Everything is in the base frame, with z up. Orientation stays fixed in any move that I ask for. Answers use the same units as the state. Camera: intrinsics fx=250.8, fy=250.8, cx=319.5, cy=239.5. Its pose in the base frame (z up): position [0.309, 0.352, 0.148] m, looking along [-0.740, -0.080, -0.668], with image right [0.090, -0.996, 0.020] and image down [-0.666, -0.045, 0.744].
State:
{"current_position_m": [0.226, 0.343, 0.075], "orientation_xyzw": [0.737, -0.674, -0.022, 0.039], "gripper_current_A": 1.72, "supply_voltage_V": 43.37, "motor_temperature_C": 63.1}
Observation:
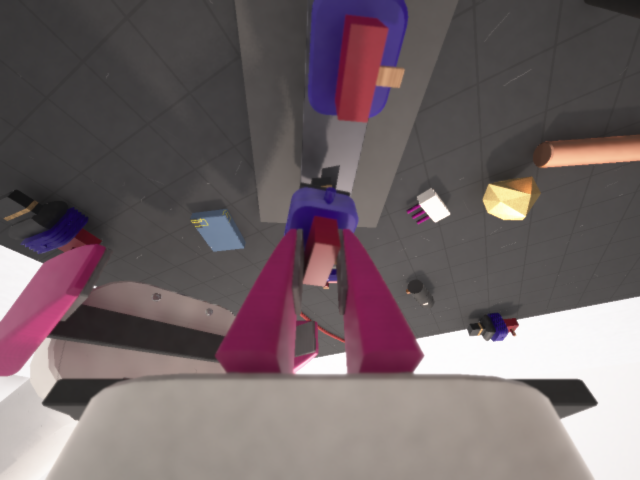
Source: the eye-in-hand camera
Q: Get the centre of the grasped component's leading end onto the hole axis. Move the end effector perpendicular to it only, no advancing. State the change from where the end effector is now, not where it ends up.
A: [0.001, -0.007, 0.000]
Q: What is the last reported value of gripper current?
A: 1.72 A
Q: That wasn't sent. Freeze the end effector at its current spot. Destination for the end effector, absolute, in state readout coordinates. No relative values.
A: [0.226, 0.343, 0.075]
